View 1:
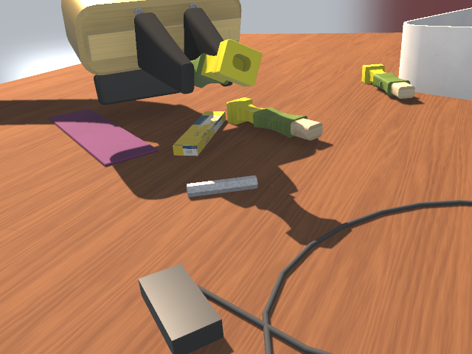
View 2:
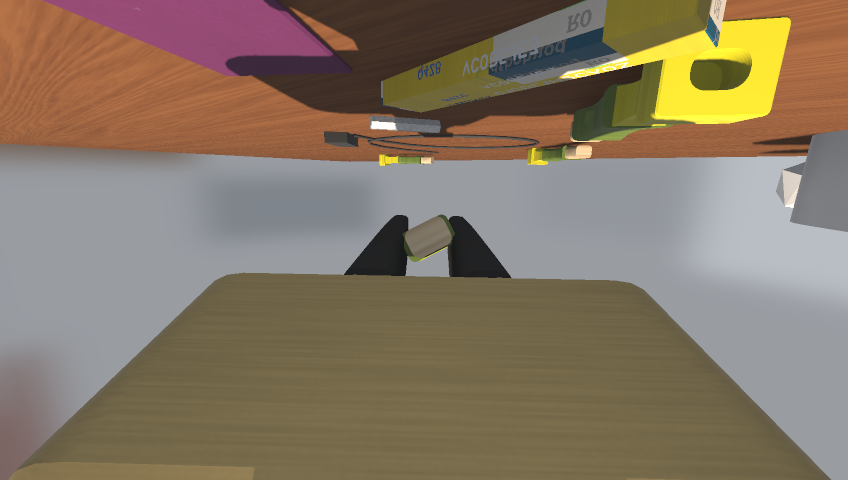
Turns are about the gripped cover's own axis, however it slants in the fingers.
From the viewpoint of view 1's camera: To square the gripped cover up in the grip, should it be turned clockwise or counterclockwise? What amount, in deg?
counterclockwise, 28°
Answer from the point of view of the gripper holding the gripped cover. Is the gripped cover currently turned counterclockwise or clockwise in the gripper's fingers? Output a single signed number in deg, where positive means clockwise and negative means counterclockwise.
-28
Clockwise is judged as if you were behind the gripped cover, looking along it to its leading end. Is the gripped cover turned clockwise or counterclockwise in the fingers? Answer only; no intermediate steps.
counterclockwise
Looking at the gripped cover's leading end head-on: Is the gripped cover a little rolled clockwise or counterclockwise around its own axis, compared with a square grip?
clockwise
